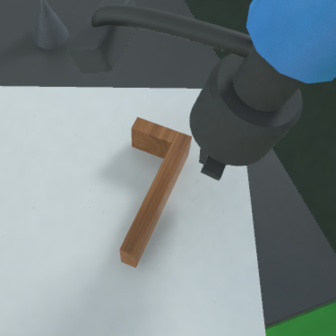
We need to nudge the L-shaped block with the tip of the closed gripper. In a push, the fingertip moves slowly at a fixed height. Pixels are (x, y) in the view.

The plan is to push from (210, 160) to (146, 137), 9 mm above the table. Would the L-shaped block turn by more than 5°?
Yes.
